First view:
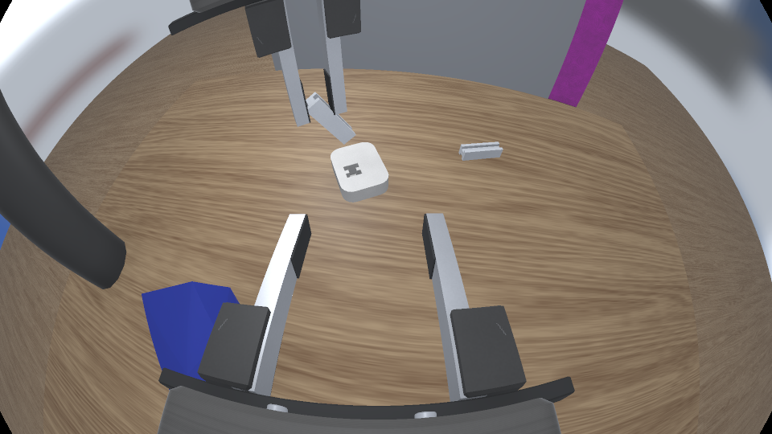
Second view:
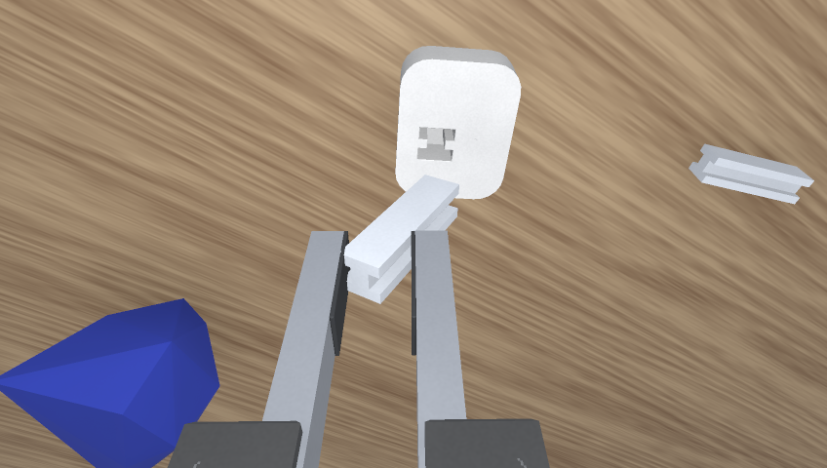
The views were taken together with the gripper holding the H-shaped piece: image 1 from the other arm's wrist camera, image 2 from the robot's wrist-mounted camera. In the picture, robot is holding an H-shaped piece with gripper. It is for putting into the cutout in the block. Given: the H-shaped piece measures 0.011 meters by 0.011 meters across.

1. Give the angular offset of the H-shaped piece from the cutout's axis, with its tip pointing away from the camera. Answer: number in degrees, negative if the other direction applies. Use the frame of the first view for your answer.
+7.6
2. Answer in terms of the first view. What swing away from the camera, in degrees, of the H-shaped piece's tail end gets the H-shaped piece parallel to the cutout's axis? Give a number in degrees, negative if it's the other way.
+7.6
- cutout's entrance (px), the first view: (352, 170)
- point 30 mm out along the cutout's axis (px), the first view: (349, 142)
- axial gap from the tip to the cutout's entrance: 35.9 mm
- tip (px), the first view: (347, 135)
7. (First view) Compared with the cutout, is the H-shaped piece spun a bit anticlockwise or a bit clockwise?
anticlockwise
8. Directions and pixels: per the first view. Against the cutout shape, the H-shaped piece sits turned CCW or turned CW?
CCW
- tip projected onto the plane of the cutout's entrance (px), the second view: (436, 139)
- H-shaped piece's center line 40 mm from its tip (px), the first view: (312, 103)
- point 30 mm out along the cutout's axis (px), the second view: (440, 190)
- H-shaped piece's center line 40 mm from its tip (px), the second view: (364, 274)
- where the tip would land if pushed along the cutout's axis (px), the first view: (351, 168)
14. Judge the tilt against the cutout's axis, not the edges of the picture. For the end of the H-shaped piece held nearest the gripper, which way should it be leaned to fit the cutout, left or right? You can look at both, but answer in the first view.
right
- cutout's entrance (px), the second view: (436, 144)
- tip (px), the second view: (441, 195)
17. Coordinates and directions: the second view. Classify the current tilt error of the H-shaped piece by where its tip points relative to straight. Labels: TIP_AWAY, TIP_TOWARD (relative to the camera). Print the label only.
TIP_AWAY
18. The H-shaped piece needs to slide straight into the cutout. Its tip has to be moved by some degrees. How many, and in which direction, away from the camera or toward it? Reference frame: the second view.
4.6 degrees, toward the camera.
